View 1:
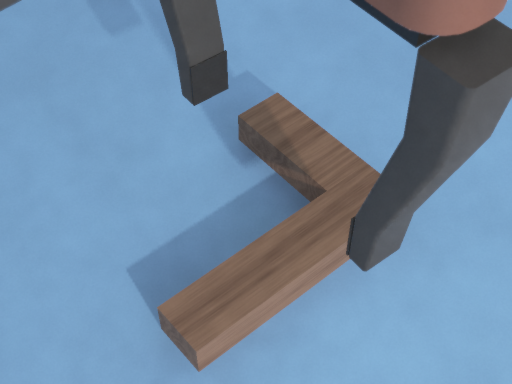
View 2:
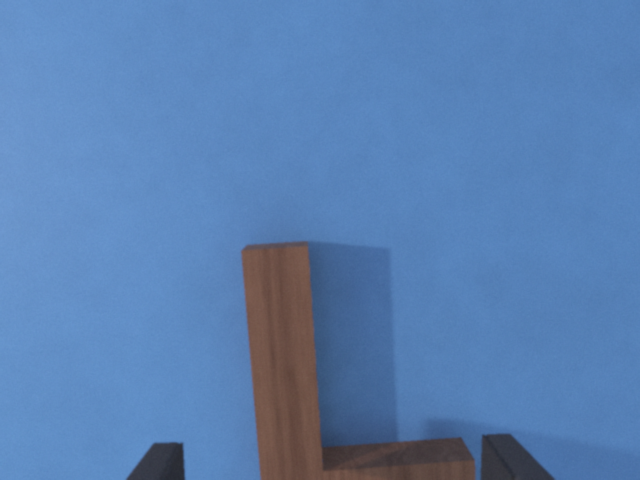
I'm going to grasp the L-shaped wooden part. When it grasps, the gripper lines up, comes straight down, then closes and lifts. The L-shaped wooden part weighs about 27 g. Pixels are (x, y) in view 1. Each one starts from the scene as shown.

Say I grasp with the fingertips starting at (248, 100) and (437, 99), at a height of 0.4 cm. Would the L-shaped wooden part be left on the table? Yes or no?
Yes

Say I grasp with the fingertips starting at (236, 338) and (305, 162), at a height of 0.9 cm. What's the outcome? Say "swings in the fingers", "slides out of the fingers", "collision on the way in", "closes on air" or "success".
collision on the way in

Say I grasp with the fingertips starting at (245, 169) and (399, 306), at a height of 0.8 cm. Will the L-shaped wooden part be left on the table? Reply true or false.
false

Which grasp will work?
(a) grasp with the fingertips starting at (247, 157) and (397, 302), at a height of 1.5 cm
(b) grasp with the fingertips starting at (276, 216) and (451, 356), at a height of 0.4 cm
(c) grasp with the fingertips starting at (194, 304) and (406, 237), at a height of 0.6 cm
(b)
